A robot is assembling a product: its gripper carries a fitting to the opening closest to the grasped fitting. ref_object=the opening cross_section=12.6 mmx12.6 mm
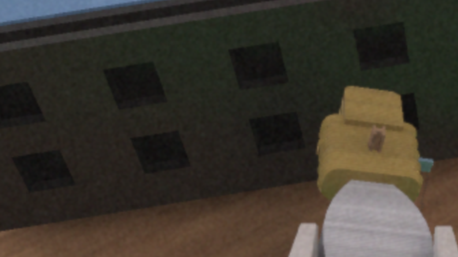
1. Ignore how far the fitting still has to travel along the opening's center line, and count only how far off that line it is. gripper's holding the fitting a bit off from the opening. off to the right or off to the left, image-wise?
to the left
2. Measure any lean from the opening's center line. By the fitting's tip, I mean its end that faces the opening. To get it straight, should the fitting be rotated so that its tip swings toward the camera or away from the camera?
Away from the camera
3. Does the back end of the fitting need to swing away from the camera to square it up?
No
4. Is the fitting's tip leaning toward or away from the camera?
It's leaning toward the camera.
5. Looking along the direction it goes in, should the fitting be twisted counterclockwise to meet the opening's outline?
Yes.
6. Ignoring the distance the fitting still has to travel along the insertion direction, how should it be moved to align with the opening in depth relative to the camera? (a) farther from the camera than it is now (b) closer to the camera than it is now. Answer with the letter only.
b
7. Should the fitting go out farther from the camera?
No
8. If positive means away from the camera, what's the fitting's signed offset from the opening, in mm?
+2 mm
